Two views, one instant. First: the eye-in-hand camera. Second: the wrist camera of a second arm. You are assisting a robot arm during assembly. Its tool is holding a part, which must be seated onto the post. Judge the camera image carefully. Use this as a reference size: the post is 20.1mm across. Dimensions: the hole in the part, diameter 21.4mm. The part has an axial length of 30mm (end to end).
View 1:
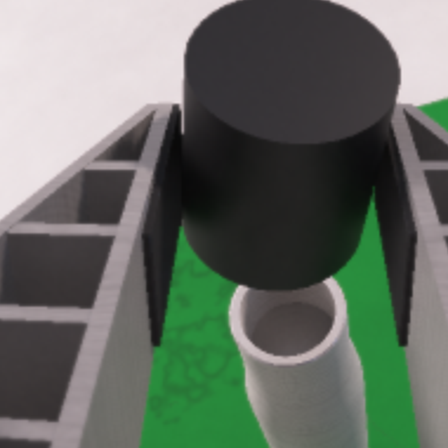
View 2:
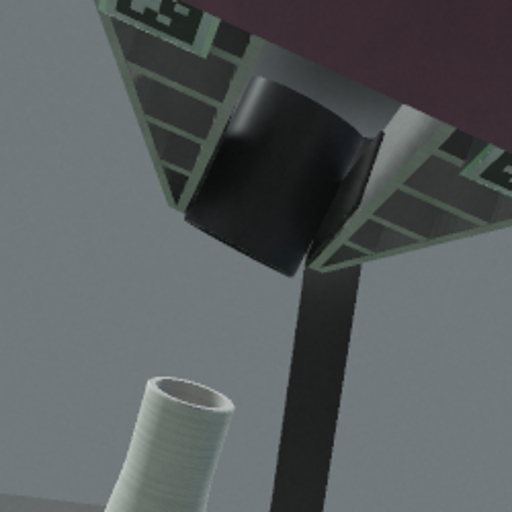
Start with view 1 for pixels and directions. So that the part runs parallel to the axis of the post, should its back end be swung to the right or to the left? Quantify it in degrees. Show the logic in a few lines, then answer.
Leading end at [272, 215]
20 mm back along its center line: [285, 119]
If it were straight, that would be at [254, 138]
The difference has a component of 34.7 px to the right
At about 8.04 px/mm, that's 34.7 / 8.04 = 4.3 mm
Its back end leans asin(4.3 / 20) = 12° that way, so its leading end points to the left
=> 12 degrees left
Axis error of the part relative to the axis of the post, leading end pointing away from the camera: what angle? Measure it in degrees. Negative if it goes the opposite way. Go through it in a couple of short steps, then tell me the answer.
Leading end at [272, 215]
20 mm back along its center line: [285, 119]
If it were straight, that would be at [254, 138]
The difference has a component of 14.4 px further from the camera
At about 6.63 px/mm, that's 14.4 / 6.63 = 2.2 mm
Its back end leans asin(2.2 / 20) = 6° that way, so its leading end points nearer to the camera
=> -6
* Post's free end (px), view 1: [287, 311]
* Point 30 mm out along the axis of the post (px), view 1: [267, 230]
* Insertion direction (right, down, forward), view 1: [0.10, 0.59, 0.80]
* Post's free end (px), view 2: [191, 393]
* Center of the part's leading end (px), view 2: [238, 249]
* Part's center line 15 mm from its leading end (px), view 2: [272, 180]
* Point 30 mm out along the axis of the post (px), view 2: [232, 257]
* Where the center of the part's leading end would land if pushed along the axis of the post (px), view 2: [195, 392]
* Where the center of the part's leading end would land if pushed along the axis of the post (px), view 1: [292, 304]
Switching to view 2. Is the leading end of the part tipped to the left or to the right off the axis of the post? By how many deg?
10 degrees left
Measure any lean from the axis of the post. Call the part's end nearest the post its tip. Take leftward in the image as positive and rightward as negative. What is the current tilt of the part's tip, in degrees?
10°
